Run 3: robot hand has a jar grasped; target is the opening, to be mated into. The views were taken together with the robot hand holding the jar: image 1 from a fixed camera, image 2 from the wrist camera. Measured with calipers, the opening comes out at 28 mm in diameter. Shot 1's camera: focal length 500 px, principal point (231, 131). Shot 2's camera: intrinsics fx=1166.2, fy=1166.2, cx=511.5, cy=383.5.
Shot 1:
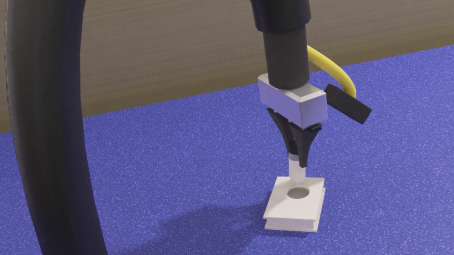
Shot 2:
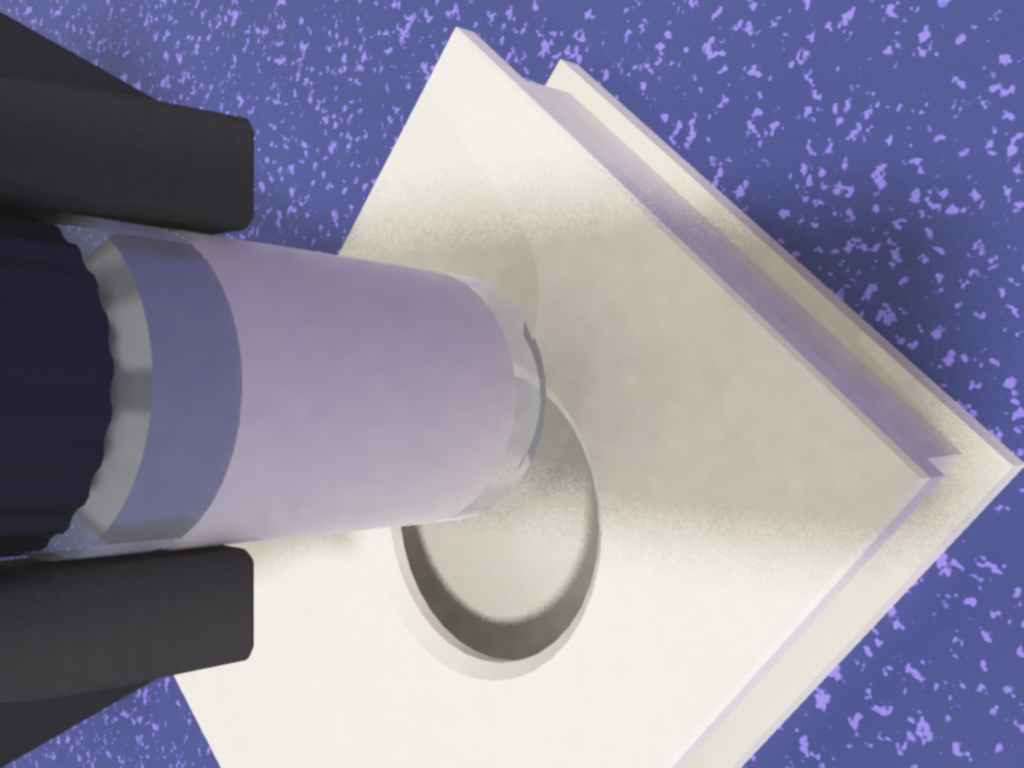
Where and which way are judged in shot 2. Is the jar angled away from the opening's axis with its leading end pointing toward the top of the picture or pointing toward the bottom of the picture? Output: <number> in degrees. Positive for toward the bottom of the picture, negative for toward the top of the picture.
1

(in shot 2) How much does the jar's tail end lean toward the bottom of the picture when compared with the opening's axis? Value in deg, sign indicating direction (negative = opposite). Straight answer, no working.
-1

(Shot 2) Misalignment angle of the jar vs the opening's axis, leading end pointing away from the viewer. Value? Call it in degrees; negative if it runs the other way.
6

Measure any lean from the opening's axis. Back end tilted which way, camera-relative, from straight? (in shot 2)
Toward the camera.

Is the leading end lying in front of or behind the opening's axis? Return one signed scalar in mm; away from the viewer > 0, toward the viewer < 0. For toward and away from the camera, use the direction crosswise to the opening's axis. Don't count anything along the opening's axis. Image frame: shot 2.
-8.1

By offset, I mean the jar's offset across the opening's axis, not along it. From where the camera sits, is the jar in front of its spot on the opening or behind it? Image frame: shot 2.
in front

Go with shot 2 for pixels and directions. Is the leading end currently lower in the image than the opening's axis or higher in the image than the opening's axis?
higher

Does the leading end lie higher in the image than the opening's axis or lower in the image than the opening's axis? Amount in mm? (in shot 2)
10.7 mm higher
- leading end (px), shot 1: (297, 180)
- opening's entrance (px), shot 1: (297, 191)
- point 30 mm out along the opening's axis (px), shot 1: (295, 171)
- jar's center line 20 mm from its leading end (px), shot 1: (297, 166)
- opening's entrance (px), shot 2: (474, 516)
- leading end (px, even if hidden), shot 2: (461, 397)
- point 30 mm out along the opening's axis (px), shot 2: (197, 549)
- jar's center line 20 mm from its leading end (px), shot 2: (284, 392)
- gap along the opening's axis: 8.7 mm
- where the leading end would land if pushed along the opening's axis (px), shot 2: (529, 397)
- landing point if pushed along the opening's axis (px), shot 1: (297, 185)
